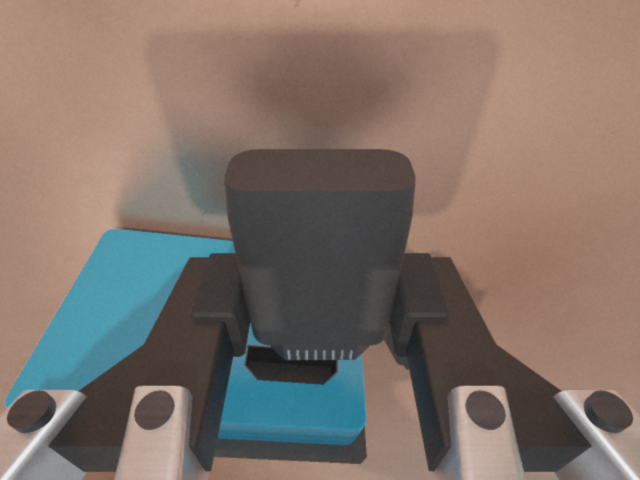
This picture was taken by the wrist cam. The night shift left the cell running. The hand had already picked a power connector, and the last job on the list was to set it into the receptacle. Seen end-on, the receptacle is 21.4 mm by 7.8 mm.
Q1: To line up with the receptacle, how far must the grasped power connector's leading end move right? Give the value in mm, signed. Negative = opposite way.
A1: -5.0
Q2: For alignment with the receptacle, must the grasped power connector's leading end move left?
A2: yes
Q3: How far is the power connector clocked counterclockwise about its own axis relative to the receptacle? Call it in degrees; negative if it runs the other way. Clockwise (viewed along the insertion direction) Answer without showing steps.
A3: +0.4
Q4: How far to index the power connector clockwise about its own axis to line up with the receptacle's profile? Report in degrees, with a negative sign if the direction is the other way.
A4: +0.4
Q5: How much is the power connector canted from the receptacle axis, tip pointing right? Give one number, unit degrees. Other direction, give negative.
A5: +8.7
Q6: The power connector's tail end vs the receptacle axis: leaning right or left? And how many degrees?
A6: 8.7° left
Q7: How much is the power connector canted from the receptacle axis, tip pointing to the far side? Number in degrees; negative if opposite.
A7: -2.2
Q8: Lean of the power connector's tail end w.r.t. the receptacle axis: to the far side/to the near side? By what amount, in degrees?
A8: 2.2° to the far side
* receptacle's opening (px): (291, 364)
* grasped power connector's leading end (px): (319, 344)
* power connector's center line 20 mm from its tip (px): (319, 283)
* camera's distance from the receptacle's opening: 9.1 cm
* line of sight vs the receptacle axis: 25.1°
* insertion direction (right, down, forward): [-0.14, 0.68, 0.72]
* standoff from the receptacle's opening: 10.8 mm
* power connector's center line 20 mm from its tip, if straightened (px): (336, 290)
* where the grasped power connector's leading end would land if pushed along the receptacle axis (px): (313, 366)
